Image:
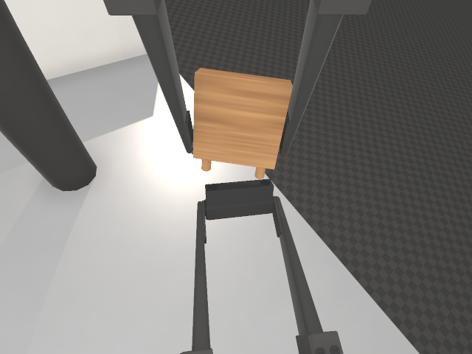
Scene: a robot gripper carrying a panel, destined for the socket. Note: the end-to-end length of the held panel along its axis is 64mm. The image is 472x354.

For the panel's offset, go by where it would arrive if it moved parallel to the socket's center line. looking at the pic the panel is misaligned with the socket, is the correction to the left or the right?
to the right

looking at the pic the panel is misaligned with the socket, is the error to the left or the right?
to the left

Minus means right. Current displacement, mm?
5 mm

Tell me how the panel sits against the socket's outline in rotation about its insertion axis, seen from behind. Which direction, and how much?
Clockwise, 16 degrees

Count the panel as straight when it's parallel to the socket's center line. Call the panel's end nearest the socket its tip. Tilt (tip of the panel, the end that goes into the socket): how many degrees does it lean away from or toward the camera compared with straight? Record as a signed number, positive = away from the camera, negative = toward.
3°

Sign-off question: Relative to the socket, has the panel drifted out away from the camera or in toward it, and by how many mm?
Out away from the camera, 3 mm

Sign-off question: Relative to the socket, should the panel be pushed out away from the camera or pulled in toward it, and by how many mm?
In toward the camera, 3 mm

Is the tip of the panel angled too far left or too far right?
Too far left

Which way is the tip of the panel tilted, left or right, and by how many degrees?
Left, 6 degrees

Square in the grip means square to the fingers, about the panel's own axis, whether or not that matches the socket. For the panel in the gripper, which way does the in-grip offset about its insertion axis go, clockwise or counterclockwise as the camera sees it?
clockwise

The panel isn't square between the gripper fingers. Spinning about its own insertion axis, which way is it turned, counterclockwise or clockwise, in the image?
clockwise
